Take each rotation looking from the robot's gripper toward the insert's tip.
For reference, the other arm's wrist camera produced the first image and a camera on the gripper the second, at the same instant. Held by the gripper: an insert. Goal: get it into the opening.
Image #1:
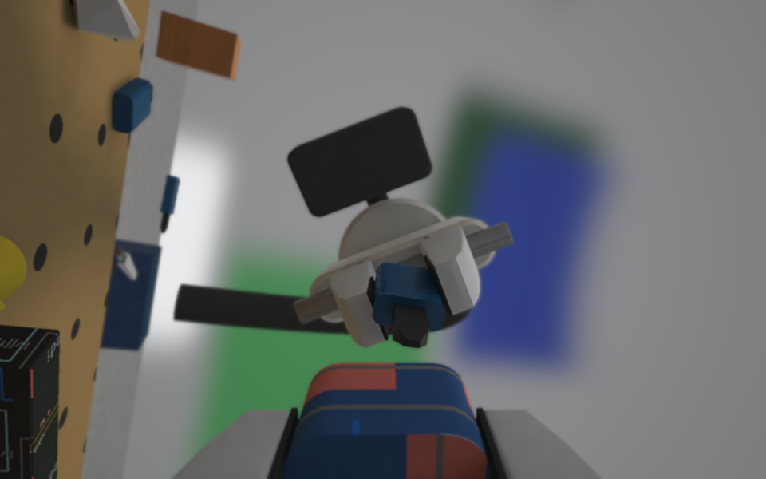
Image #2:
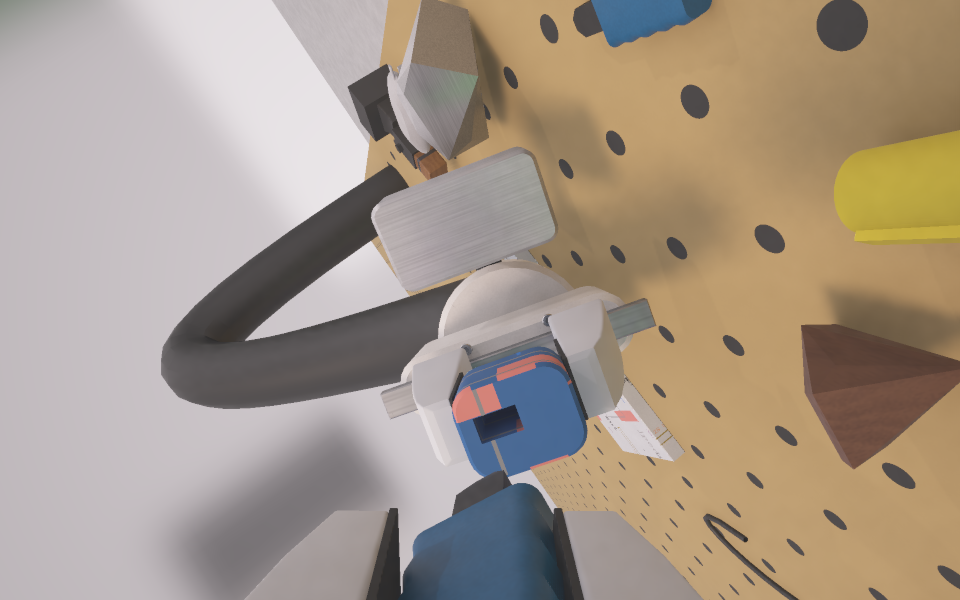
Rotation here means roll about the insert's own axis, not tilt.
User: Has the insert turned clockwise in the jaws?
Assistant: no
